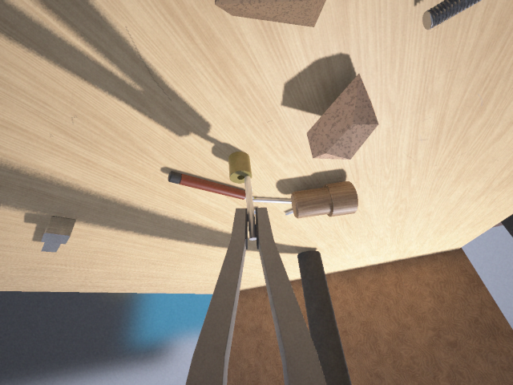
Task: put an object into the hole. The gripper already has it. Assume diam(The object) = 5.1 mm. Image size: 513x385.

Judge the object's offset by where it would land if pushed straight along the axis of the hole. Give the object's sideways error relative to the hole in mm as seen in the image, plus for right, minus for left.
+5.2 mm

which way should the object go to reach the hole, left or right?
left
